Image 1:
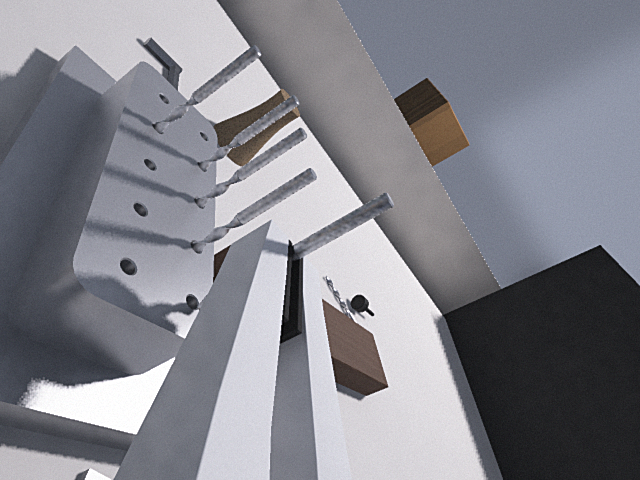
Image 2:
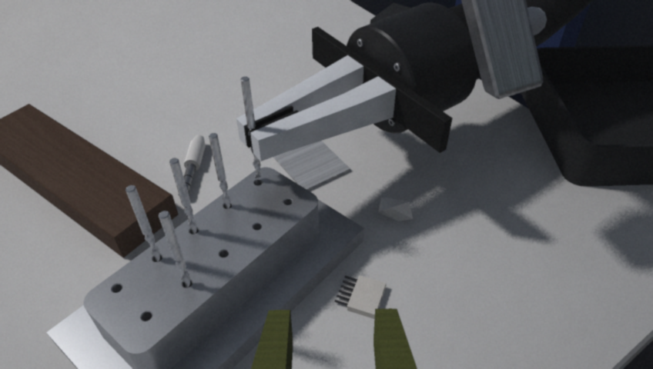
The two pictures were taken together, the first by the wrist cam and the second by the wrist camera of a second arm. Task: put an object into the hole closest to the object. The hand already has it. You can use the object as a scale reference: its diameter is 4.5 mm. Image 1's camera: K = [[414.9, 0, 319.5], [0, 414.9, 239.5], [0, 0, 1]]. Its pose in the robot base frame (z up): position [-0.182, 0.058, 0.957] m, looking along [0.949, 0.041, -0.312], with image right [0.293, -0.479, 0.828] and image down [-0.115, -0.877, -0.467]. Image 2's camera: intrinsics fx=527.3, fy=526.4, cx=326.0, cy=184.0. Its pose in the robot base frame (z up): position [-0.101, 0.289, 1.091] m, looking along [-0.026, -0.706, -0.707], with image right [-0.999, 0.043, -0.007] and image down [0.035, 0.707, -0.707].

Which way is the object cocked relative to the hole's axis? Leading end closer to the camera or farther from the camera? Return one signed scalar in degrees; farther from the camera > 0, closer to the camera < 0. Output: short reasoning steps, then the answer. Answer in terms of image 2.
If it were straight, the object would be seen about 46° from end-on
It's seen about 46° from end-on
Its back end leans 46 - 46 = 0°
Answer: 0
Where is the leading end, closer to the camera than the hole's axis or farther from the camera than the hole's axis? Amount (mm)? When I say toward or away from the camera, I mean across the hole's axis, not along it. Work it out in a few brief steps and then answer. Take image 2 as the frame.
Image 2: leading end at (258, 176), hole at (258, 182)
Image 1: leading end at (201, 305), hole at (192, 302)
Let g be the gap along the axis, d the offset away from image 2's camera, and s the offset to the right in image 2
s ≈ 0.5 mm
In image 2 it looks 3.3 mm out along the axis: 0.72 g + 0.7 d = 3.3
In image 1 it looks 2.4 mm across the axis (down is positive): 1.0 d + 0.07 s = 2.4
Solving: g = 2.3 mm, d = 2.4 mm
Answer: farther, 2.4 mm
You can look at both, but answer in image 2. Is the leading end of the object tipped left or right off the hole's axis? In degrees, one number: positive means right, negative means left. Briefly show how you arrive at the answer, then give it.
Leading end at (258, 176)
50 mm back along its center line: (248, 108)
If it were straight, that would be at (248, 108)
The difference has a component of 0.0 px right
At about 1.92 px/mm, that's 0.0 / 1.92 = 0.0 mm
Its back end leans asin(0.0 / 50) = 0° that way
Answer: 0
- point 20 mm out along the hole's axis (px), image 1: (240, 274)
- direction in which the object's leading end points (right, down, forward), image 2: [0.01, 0.71, 0.71]
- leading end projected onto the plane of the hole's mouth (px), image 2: (258, 179)
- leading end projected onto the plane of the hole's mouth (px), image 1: (195, 308)
